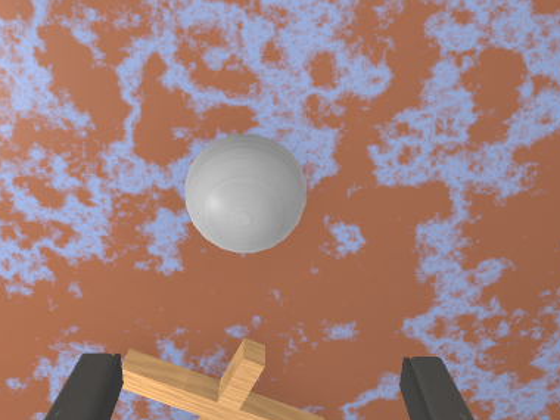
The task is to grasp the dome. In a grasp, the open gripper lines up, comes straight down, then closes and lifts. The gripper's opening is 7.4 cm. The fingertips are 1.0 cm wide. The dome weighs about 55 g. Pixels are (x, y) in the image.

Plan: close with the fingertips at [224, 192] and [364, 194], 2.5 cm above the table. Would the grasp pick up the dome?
No.
